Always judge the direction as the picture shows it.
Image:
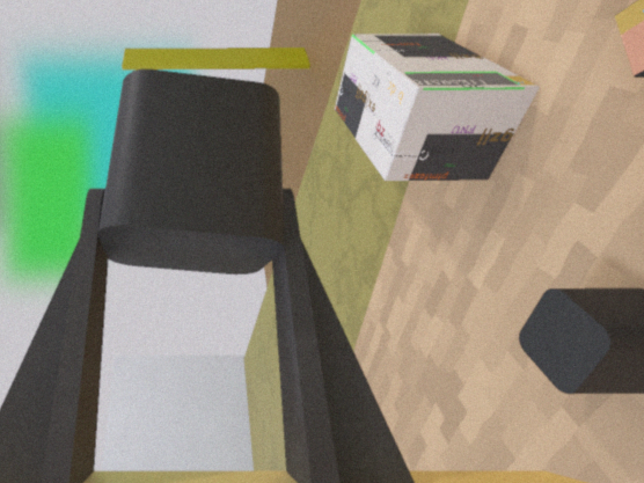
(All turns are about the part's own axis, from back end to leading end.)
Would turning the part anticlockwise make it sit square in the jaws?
yes
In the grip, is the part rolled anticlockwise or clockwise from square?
clockwise
